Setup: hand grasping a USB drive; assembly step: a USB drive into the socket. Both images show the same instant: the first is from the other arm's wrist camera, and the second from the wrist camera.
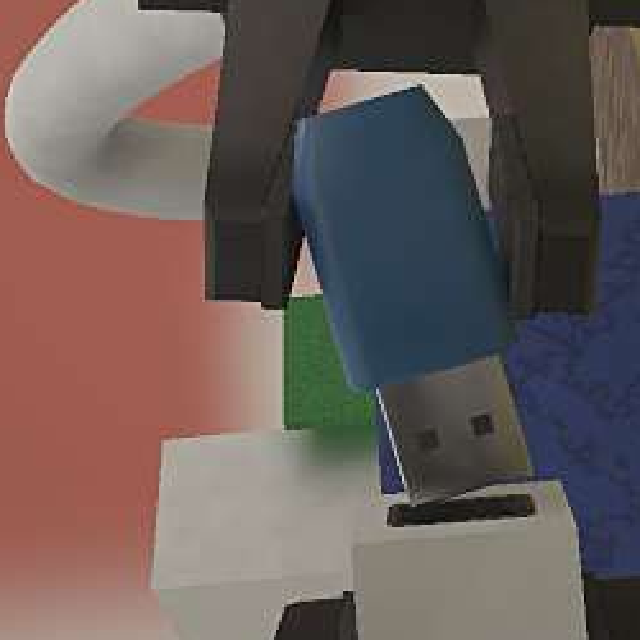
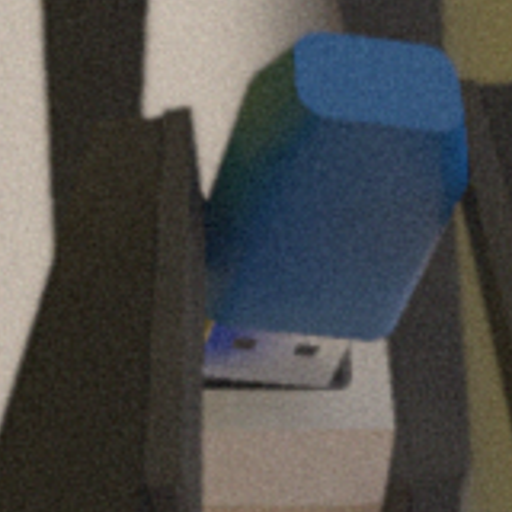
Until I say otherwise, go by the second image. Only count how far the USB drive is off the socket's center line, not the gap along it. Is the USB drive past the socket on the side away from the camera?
No
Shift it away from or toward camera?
Away
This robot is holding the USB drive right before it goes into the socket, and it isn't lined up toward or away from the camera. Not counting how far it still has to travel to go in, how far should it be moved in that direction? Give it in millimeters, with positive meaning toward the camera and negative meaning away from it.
-1.4 mm
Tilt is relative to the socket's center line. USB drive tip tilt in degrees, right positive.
-11
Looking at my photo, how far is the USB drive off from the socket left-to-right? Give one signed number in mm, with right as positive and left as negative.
-1.1 mm
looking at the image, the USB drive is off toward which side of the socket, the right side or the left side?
the left side
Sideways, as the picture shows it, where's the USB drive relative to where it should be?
Too far left
